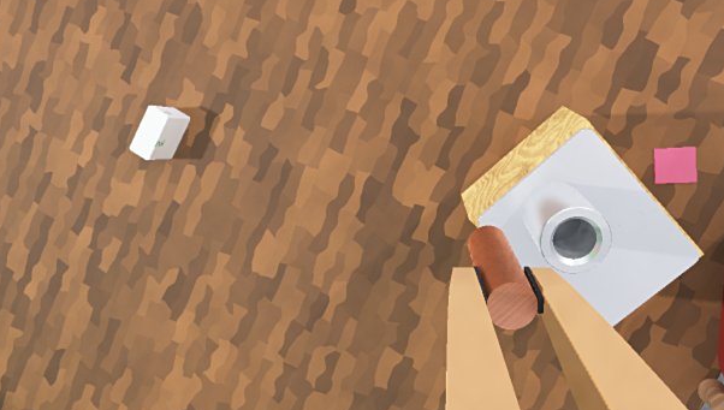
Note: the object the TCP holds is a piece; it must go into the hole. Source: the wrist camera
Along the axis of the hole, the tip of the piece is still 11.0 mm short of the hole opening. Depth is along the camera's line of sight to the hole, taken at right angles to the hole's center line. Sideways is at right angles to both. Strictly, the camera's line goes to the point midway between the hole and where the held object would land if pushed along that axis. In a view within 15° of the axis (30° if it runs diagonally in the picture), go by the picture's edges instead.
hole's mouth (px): [576, 241]
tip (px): [487, 244]
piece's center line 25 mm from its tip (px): [498, 270]
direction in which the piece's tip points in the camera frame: [0.00, -0.20, 0.98]
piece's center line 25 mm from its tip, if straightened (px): [498, 273]
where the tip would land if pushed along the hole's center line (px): [483, 233]
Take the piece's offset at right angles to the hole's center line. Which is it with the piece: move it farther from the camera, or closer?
Move it farther from the camera, 23 mm.
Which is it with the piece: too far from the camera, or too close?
Too close to the camera, 23 mm.
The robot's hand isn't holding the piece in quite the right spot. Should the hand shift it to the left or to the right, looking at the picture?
It should shift it to the right.
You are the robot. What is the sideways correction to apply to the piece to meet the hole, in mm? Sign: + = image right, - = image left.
+32 mm
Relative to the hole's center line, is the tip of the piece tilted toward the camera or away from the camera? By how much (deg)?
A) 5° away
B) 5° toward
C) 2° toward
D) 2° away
D
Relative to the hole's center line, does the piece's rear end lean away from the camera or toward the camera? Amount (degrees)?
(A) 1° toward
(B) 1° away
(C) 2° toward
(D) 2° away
C
